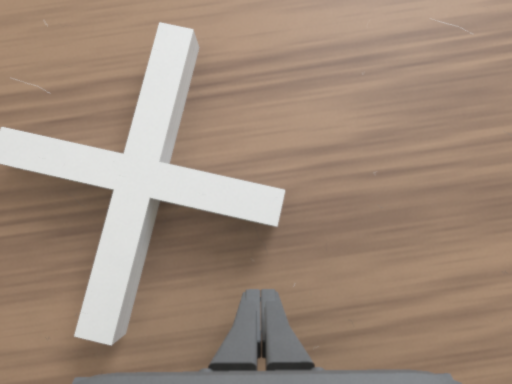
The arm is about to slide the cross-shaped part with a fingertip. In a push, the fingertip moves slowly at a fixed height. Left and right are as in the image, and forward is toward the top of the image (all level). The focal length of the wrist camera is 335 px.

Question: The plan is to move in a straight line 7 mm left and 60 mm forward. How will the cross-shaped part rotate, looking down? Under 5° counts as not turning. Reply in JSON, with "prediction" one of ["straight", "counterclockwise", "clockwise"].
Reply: {"prediction": "counterclockwise"}
